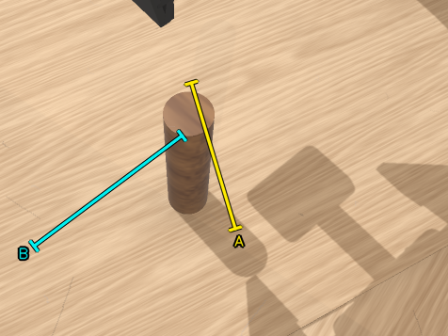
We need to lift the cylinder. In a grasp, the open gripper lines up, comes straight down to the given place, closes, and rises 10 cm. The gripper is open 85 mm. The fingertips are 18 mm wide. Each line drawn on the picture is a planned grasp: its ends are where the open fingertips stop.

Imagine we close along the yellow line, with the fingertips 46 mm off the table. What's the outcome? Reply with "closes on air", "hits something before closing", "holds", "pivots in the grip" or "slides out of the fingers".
holds
